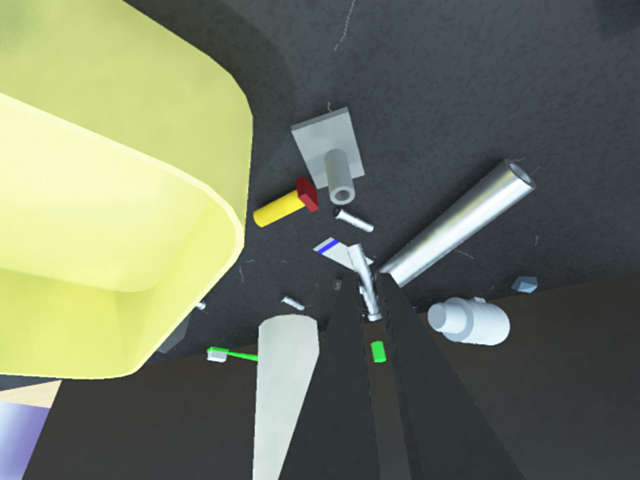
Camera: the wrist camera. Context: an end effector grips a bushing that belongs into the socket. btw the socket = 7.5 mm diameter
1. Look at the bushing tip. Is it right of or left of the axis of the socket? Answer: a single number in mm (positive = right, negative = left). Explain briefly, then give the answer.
Leading end at [353, 246], socket at [342, 196]
Gap along the axis ≈ 29.2 mm
Pushed straight in, it lands at [343, 198]
Its miss has a component of 0.6 px right
Scale that way ≈ 2.04 px/mm
Offset = 0.6 / 2.04 = 0.3 mm
=> 0.3
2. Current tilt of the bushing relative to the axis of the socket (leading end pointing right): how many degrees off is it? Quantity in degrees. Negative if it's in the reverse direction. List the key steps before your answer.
Leading end at [353, 246]
30 mm back along its center line: [377, 312]
If it were straight, that would be at [365, 309]
The difference has a component of 11.8 px right
At about 2.52 px/mm, that's 11.8 / 2.52 = 4.7 mm
Its tail end leans asin(4.7 / 30) = 9° that way, so its leading end points left
=> -9
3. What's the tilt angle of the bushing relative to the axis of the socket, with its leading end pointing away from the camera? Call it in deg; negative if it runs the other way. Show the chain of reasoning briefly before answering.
If it were straight, the bushing would be seen about 55° from end-on
It's seen about 87° from end-on
Its tail end leans 87 - 55 = 32° farther from the camera, so its leading end points closer to the camera
=> -32
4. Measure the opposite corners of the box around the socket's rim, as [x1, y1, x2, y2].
[335, 190, 350, 201]
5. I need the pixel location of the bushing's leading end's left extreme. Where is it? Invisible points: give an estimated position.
[346, 248]
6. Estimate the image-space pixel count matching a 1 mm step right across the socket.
2.1
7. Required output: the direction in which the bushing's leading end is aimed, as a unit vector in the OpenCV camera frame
[-0.33, -0.94, 0.10]
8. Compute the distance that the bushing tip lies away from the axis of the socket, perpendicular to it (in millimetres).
2.0 mm
